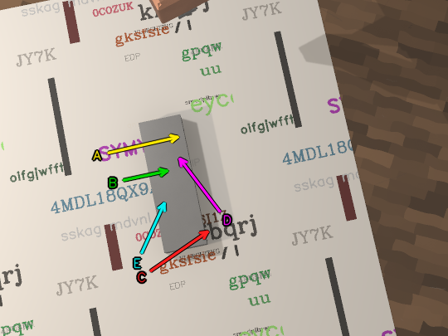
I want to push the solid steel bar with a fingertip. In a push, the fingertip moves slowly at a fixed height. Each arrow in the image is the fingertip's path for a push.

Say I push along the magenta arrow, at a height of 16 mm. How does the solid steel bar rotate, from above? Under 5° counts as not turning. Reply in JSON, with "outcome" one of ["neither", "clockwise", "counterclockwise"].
{"outcome": "counterclockwise"}
